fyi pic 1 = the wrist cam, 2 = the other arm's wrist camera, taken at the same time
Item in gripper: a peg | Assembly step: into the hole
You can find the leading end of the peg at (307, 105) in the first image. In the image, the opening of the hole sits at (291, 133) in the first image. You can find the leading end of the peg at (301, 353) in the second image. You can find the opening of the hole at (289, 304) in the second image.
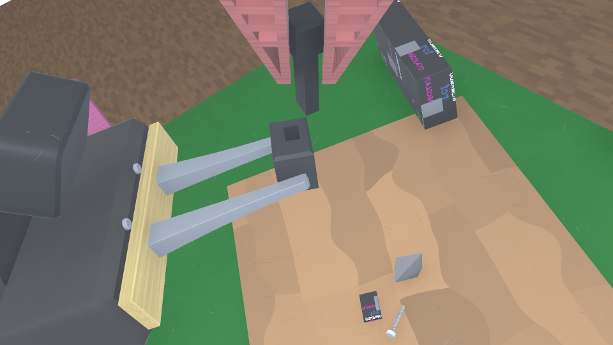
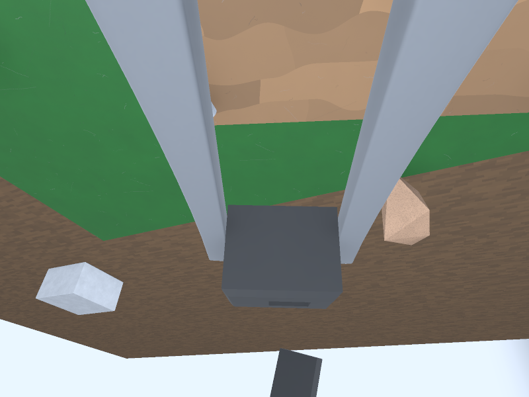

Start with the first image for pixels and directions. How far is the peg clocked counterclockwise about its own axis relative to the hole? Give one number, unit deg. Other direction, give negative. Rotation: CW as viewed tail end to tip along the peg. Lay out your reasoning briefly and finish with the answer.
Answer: Across its tip, its midline runs from (301, 108) to (314, 103)
Matched to the hole, that would run from (300, 106) to (314, 105)
So it's rolled about 19° counterclockwise
=> +19
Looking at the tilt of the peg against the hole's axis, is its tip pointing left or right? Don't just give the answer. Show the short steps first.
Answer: Tip at (307, 105)
30 mm back along its center line: (304, 49)
If it were straight, that would be at (298, 39)
The difference has a component of 4.9 px right
At about 2.76 px/mm, that's 4.9 / 2.76 = 1.8 mm
Its tail end leans asin(1.8 / 30) = 3° that way, so its tip points left
=> Left
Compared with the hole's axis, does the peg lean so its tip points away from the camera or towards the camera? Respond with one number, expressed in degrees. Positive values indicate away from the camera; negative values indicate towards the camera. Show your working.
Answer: Tip at (307, 105)
30 mm back along its center line: (304, 49)
If it were straight, that would be at (298, 39)
The difference has a component of 8.8 px towards the camera
At about 1.4 px/mm, that's 8.8 / 1.4 = 6.3 mm
Its tail end leans asin(6.3 / 30) = 12° that way, so its tip points away from the camera
=> +12
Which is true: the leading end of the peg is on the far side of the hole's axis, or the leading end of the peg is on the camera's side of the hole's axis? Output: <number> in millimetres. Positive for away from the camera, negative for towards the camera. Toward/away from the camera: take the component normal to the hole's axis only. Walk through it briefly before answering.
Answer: The first image: tip at (307, 105), hole at (291, 133)
The second image: tip at (301, 353), hole at (289, 304)
Let g be the gap along the axis, d the offset away from the first image's camera, and s the offset to the right in the first image
s ≈ 8.3 mm
In the first image it looks 9.8 mm out along the axis: 0.78 g + 0.63 d - 0.02 s = 9.8
In the second image it looks 2.9 mm across the axis (right is positive): 1.0 d - 0.07 s = 2.9
Solving: g = 10.0 mm, d = 3.5 mm
=> +3.5
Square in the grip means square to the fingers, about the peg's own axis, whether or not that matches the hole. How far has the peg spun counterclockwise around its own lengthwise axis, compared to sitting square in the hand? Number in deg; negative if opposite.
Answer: +27
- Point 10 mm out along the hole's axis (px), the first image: (288, 114)
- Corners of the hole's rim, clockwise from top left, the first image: (283, 127), (297, 125), (300, 138), (285, 141)
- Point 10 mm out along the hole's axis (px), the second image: (289, 352)
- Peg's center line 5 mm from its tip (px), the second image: (297, 376)
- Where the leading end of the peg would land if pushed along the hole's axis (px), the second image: (300, 309)
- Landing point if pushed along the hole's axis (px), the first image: (310, 125)
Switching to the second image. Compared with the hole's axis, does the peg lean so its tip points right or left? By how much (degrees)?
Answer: Right, 12°
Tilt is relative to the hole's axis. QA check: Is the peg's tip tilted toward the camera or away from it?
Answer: The tip is tilted 2° toward the camera.
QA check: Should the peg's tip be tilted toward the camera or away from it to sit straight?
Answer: The tip should be tilted 2° away from the camera.
